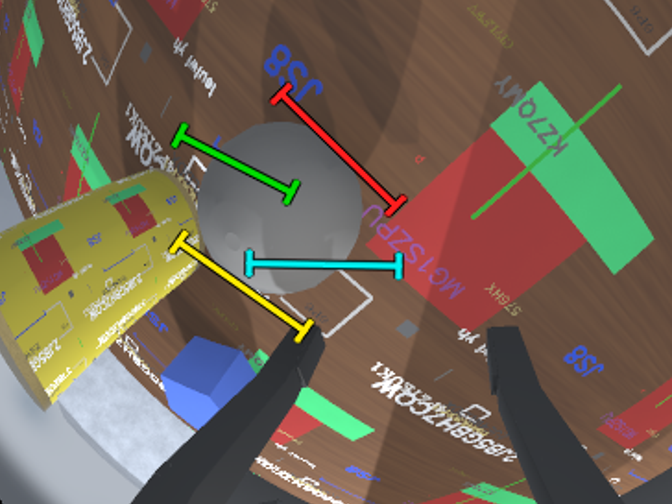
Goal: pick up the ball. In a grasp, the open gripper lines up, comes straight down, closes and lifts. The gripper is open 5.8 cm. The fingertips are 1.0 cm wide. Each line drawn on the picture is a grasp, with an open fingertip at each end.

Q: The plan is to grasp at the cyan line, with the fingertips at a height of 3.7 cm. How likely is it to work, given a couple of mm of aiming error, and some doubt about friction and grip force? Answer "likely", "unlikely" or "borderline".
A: unlikely
